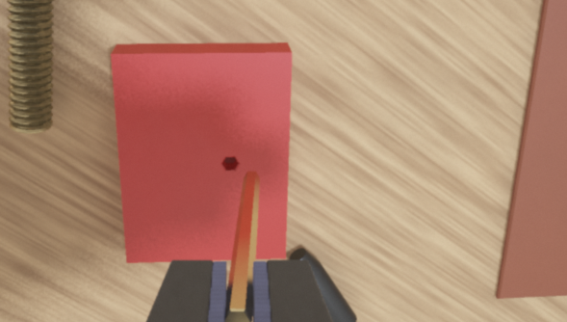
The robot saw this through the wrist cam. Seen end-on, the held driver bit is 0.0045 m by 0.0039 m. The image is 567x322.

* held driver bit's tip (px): [251, 177]
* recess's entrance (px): [230, 164]
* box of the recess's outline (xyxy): [222, 157, 238, 171]
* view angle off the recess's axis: 25.9°
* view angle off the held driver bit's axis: 16.5°
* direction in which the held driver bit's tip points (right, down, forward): [0.02, -0.17, 0.99]
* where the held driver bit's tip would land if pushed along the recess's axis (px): [248, 156]
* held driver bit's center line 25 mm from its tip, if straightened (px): [258, 226]

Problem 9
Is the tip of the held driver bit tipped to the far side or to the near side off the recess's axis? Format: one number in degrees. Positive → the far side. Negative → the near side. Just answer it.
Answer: +11.2

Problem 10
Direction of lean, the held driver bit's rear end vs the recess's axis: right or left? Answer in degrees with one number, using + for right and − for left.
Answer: -4.1

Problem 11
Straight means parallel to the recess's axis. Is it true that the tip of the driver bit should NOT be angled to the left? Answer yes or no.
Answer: no

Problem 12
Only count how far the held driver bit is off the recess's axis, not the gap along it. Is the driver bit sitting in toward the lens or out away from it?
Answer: in

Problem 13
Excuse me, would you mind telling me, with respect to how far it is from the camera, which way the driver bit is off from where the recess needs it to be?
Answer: Too near the camera

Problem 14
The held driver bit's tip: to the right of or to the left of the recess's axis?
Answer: right
